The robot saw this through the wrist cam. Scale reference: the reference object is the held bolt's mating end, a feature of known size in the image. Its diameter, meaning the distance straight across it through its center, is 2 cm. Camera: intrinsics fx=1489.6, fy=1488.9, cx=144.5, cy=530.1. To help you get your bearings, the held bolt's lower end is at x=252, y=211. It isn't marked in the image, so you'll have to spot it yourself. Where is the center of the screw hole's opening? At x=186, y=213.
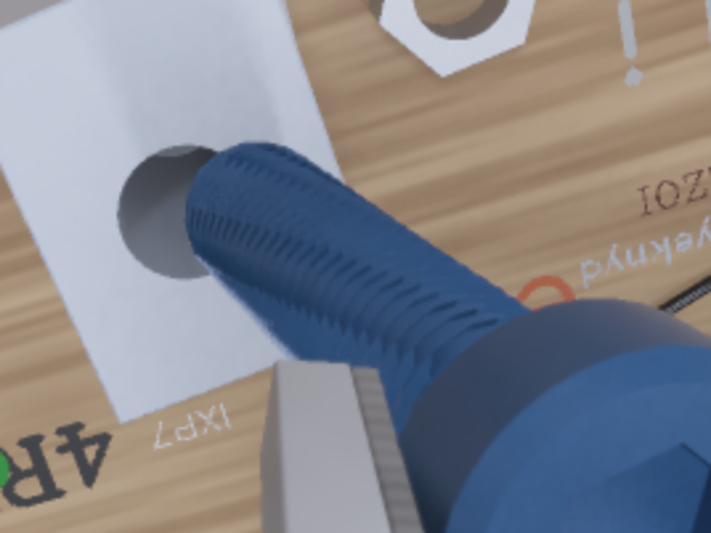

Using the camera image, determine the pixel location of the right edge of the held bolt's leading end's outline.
x=314, y=193

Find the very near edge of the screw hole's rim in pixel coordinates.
x=171, y=146

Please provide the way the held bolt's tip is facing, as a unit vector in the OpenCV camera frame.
[-0.20, -0.42, 0.88]

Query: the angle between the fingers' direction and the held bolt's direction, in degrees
15 degrees

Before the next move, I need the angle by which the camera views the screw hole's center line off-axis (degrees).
18 degrees

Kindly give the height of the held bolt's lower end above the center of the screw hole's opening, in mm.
13 mm

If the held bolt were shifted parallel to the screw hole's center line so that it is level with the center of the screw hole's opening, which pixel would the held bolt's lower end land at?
x=244, y=182

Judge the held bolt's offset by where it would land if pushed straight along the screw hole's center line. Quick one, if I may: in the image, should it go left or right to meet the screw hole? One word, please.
left

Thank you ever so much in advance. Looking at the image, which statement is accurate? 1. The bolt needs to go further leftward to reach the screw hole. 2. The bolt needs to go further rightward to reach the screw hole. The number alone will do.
1

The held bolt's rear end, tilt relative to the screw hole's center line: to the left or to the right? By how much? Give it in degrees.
right, 11 degrees

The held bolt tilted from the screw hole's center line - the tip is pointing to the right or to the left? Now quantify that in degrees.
left, 11 degrees

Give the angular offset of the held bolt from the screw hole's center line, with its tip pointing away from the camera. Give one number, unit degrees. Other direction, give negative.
2

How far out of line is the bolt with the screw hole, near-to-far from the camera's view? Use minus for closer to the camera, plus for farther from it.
-3 mm

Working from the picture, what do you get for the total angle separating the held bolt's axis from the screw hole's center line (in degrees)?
11 degrees
